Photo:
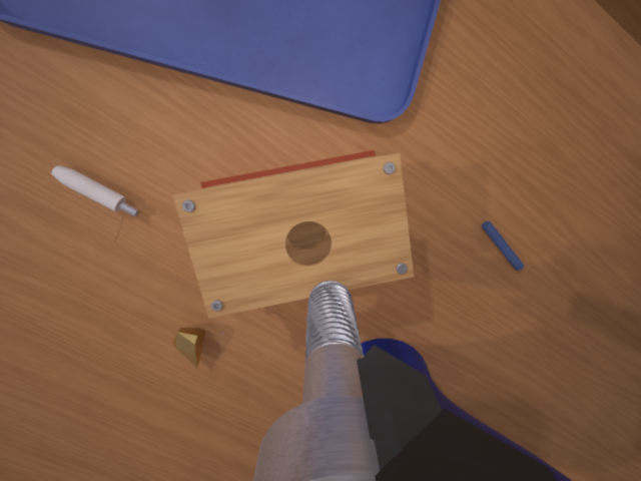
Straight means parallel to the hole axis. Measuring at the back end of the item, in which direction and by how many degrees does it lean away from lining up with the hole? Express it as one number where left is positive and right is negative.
+5°
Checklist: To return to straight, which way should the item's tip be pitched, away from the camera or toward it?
The tip should be pitched 4° away from the camera.
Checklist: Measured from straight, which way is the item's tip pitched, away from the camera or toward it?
The tip is pitched 4° toward the camera.
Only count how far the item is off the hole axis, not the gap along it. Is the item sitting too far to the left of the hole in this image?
No
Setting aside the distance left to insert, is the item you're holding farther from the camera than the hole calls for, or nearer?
Farther
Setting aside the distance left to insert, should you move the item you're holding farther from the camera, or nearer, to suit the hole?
Nearer
